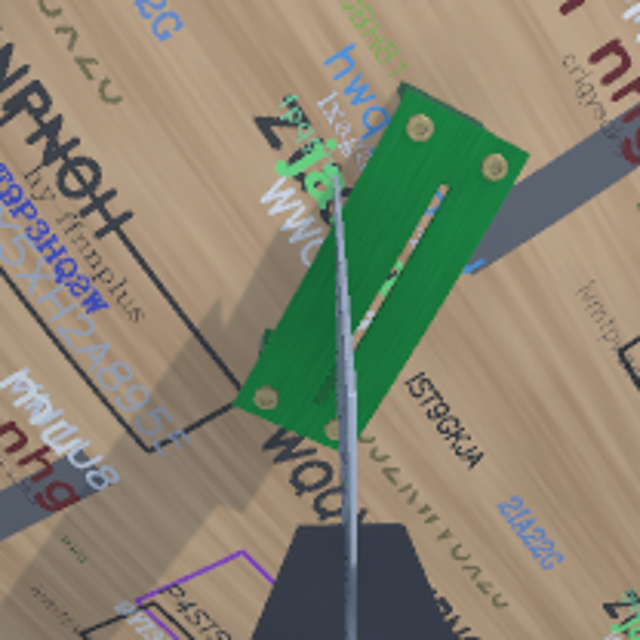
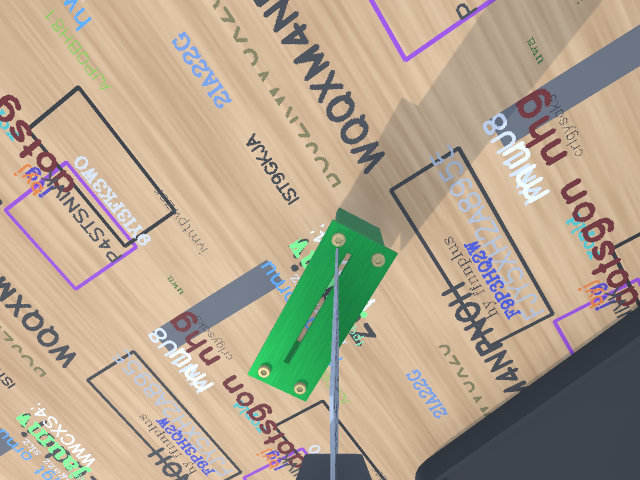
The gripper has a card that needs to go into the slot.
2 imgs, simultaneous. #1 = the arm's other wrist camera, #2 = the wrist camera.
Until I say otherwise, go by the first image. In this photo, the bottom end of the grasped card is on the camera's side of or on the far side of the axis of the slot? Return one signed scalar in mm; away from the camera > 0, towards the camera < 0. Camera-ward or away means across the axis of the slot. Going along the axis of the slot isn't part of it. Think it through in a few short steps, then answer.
The first image: tip at x=338, y=301, slot at x=379, y=301
The second image: tip at x=337, y=311, slot at x=316, y=311
Let g be the gap along the axis, d the offset away from the first image's camera, and s the offset to the right in the first image
s ≈ -8.4 mm
In the first image it looks -1.3 mm out along the axis: 0.4 g + 0.91 d + 0.05 s = -1.3
In the second image it looks -0.8 mm out along the axis: 0.46 g - 0.86 d + 0.2 s = -0.8
Solving: g = 0.1 mm, d = -1.0 mm
=> -1.0

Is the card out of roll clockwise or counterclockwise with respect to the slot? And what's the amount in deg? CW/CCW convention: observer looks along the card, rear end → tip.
counterclockwise, 29°

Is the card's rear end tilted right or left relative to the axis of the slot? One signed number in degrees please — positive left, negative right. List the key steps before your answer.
Tip at x=338, y=301
50 mm back along its center line: x=344, y=431
If it were straight, that would be at x=344, y=431
The difference has a component of 0.0 px right
At about 6.62 px/mm, that's 0.0 / 6.62 = 0.0 mm
Its rear end leans asin(0.0 / 50) = 0° that way
=> 0
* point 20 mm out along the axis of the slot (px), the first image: x=386, y=344
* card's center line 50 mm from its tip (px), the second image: x=335, y=392
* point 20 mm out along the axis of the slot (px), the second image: x=313, y=337
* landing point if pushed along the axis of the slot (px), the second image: x=337, y=311
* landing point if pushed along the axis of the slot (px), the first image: x=338, y=301
